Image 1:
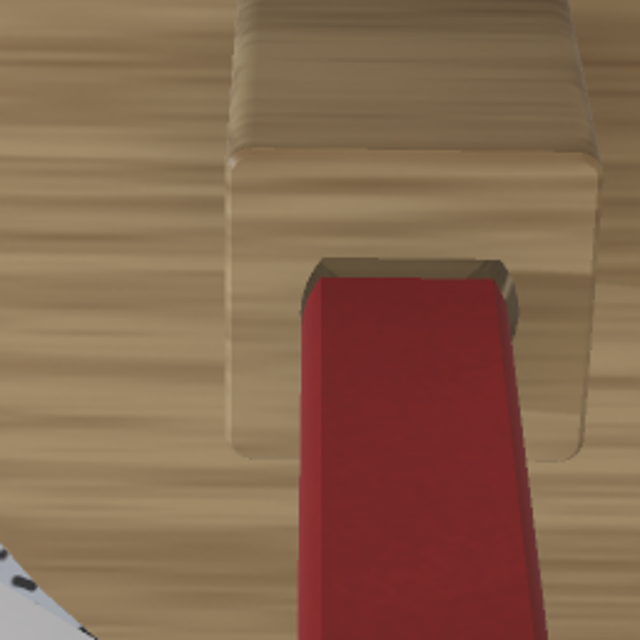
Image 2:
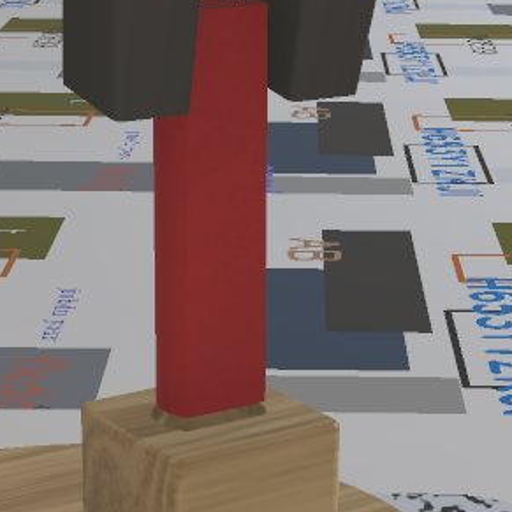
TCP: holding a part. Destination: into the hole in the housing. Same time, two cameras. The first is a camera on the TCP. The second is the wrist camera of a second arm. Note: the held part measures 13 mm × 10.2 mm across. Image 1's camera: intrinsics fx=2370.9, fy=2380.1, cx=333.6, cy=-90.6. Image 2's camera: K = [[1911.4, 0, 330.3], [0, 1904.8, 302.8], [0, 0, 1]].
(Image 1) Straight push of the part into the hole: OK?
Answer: Yes. It's lined up and straight, so slide it straight in.
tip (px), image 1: (405, 328)
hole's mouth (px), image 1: (409, 313)
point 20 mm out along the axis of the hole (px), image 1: (421, 521)
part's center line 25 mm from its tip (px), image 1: (420, 601)
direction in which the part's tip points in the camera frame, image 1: [0.00, -0.42, 0.91]
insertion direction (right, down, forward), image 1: [0.00, -0.42, 0.91]
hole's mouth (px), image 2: (209, 412)
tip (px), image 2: (210, 400)
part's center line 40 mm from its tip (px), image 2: (210, 69)
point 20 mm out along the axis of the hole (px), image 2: (208, 251)
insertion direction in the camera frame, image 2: [-0.02, 0.96, 0.29]
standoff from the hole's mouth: 1.4 mm
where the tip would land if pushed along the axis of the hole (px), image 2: (210, 411)
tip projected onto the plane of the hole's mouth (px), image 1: (404, 315)
